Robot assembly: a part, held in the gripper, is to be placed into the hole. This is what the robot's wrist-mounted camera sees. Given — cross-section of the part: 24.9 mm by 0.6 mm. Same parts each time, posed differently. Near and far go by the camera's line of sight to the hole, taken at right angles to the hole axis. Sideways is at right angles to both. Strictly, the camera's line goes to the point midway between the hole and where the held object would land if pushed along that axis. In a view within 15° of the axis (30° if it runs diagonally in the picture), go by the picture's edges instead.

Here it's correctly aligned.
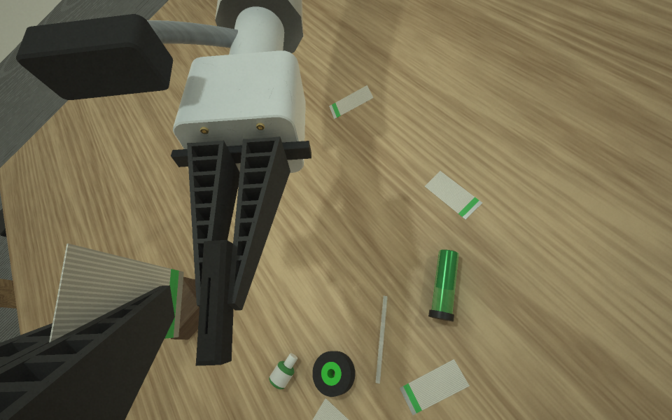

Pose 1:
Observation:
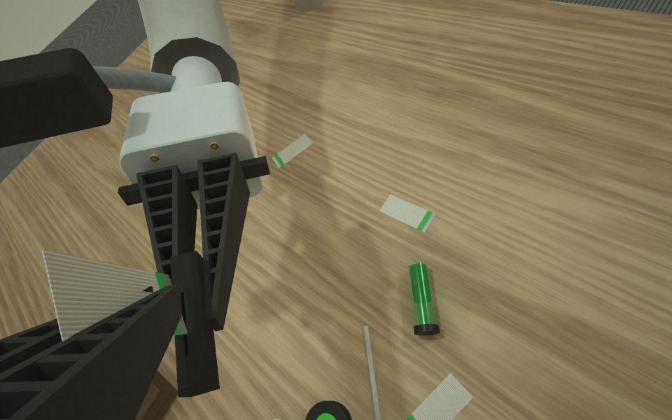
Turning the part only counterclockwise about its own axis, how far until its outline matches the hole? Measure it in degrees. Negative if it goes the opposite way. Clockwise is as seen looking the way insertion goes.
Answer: -10.1

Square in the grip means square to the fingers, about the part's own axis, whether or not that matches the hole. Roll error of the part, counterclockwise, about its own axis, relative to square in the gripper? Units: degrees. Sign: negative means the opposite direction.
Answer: 23.4
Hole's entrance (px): [184, 322]
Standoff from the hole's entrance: 6 mm

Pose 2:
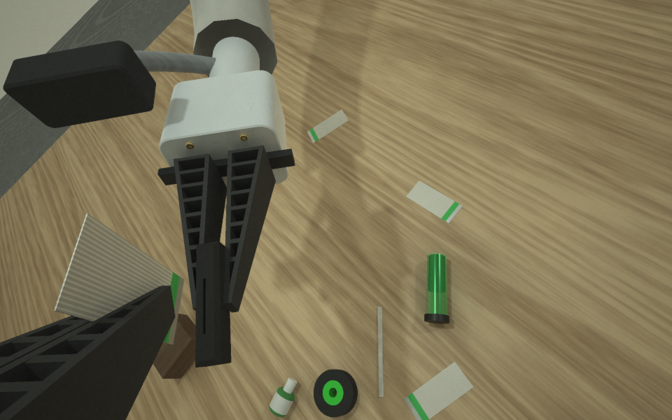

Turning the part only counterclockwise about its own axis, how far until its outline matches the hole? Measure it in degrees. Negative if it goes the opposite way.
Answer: 6.1

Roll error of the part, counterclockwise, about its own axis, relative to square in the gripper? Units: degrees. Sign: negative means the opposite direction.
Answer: 0.2
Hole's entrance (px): [204, 305]
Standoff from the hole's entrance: 26 mm

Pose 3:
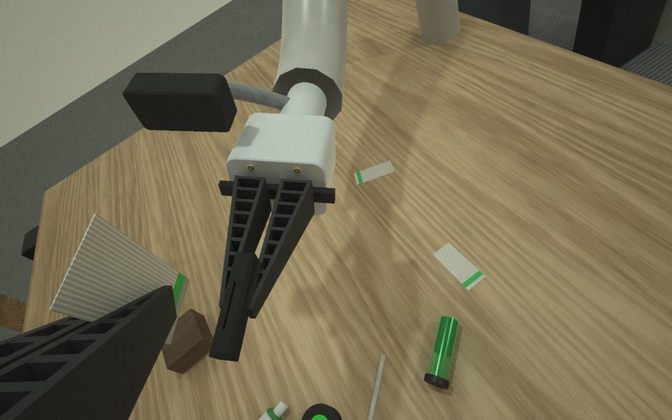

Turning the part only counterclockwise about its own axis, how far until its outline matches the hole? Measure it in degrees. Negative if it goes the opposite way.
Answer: 0.0

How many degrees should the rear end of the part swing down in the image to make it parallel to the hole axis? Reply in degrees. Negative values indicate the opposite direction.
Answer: -1.3

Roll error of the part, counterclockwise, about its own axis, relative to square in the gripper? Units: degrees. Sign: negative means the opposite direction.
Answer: -7.7
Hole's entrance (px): [229, 304]
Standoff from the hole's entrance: 51 mm

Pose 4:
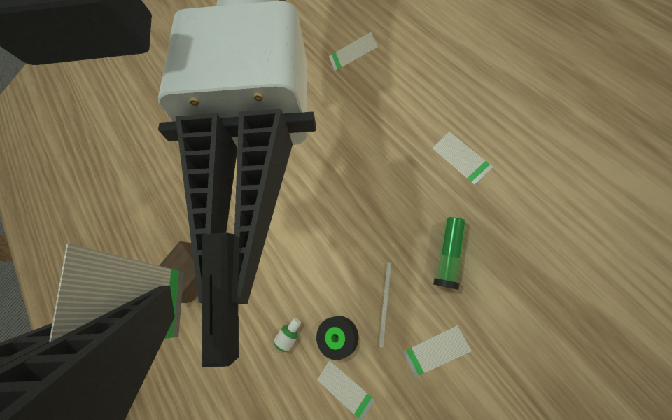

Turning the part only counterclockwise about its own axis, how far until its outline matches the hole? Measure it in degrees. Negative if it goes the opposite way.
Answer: 0.0

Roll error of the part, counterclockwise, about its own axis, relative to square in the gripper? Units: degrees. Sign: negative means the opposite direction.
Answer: 0.0
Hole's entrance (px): [210, 305]
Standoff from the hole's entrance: 14 mm

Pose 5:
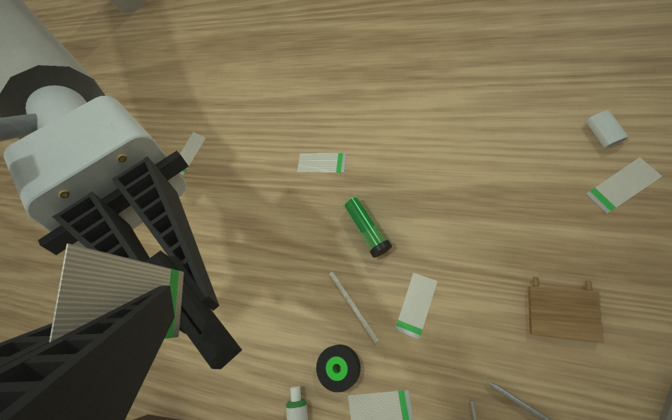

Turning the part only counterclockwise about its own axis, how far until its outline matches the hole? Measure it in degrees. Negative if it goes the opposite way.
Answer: 40.9

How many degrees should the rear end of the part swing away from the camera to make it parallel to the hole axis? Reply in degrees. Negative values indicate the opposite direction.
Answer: -1.4

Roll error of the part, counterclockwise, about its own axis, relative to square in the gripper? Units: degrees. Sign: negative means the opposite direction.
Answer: 0.0
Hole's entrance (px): [183, 310]
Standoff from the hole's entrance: 11 mm

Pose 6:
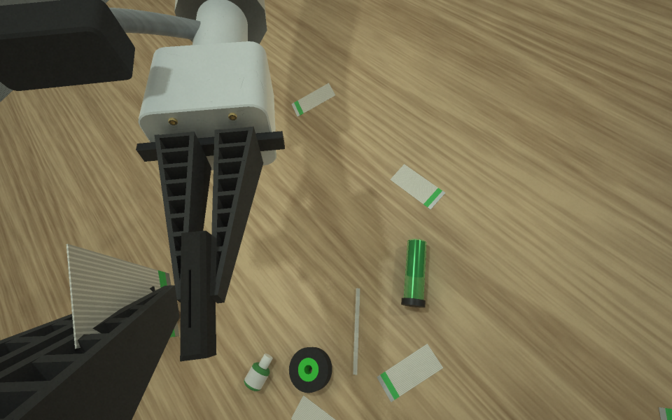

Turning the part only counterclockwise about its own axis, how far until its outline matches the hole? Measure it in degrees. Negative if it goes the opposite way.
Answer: -10.0

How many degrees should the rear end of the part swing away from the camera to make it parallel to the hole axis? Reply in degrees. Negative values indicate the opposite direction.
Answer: 0.0

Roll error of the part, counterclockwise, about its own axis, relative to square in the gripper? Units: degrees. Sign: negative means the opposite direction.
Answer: 14.3
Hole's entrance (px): [189, 298]
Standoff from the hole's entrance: 19 mm

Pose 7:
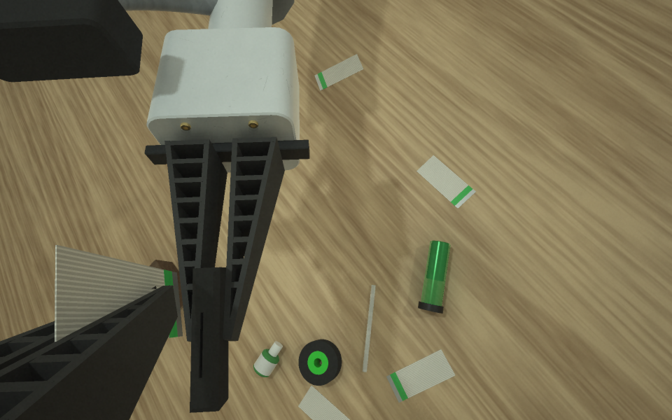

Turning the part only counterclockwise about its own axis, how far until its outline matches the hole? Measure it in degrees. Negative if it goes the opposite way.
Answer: -10.5

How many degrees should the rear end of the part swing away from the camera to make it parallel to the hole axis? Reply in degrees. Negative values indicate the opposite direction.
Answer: -1.9

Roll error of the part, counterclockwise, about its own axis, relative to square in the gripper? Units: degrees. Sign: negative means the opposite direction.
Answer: 10.5
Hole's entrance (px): [201, 345]
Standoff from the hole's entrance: 8 mm
